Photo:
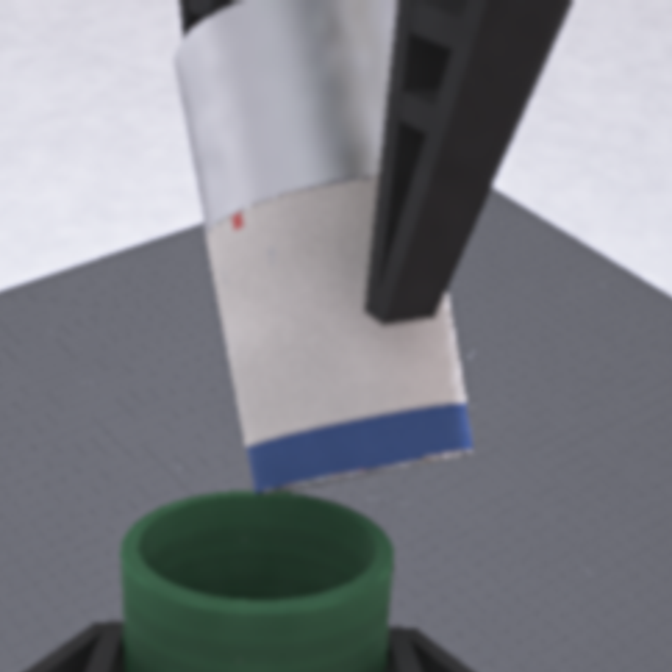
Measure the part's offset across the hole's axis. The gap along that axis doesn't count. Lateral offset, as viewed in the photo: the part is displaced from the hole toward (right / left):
Right

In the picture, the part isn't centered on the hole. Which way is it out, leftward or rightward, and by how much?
Rightward, 12.0 mm

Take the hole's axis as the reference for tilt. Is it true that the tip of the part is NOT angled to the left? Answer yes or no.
yes

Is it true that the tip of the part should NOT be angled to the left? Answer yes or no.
no

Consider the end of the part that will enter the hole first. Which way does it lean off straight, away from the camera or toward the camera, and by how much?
Toward the camera, 24.2°

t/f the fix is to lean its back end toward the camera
true

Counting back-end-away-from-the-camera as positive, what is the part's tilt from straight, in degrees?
24.2 degrees

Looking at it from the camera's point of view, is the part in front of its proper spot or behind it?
behind

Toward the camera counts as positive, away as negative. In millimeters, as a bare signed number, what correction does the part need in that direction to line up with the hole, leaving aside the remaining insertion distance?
7.1
